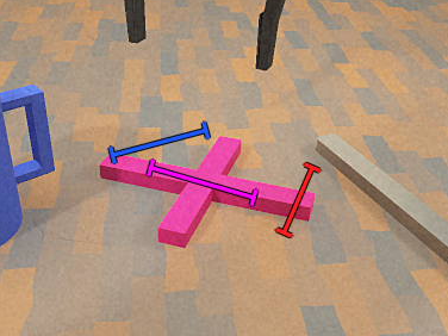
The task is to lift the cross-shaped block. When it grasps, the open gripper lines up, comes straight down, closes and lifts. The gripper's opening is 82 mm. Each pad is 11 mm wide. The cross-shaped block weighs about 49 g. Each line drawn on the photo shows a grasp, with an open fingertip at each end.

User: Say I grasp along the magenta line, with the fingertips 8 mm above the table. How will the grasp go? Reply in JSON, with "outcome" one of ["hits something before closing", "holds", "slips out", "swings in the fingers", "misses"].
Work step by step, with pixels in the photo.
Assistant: Open fingertips: (150, 167) and (253, 197)
Way in: a finger hits the cross-shaped block at (152, 161).
Answer: {"outcome": "hits something before closing"}
